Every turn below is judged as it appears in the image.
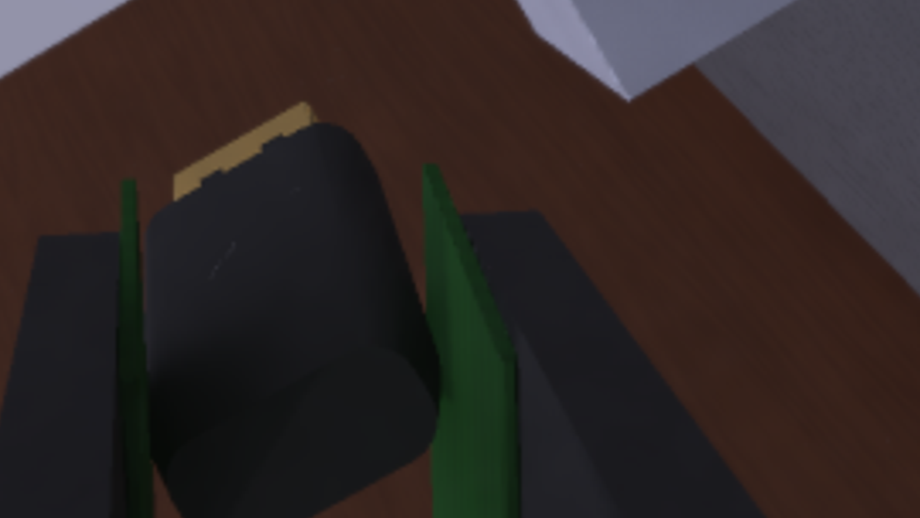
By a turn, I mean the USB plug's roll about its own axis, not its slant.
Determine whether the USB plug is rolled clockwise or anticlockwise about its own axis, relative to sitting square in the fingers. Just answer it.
anticlockwise
